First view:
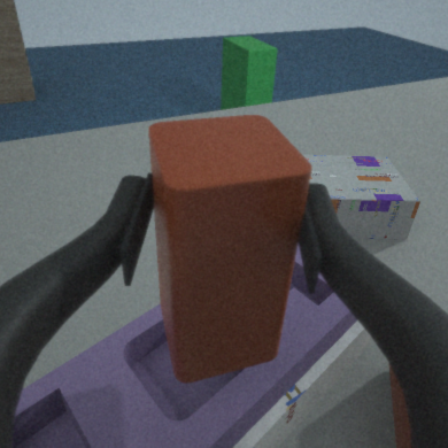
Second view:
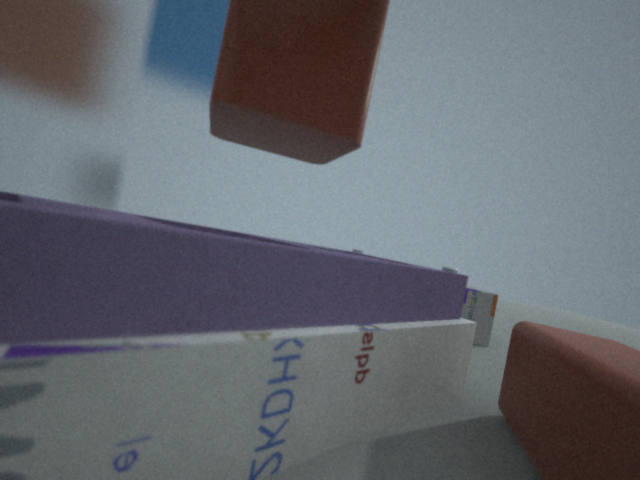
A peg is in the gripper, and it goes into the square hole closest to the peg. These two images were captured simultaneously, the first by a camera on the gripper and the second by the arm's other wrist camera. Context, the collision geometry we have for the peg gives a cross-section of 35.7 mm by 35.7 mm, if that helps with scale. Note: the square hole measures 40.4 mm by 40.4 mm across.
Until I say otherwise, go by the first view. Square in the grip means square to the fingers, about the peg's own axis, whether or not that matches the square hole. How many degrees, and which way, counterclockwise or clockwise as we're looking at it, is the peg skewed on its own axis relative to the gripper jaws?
18 degrees counterclockwise
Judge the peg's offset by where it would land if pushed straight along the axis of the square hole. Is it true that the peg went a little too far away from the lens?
No
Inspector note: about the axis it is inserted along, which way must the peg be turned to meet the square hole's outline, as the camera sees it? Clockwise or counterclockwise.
counterclockwise
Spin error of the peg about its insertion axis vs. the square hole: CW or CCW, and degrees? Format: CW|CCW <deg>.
CW 25
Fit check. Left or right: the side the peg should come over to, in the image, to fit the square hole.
Left
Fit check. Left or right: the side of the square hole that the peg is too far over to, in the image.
Right
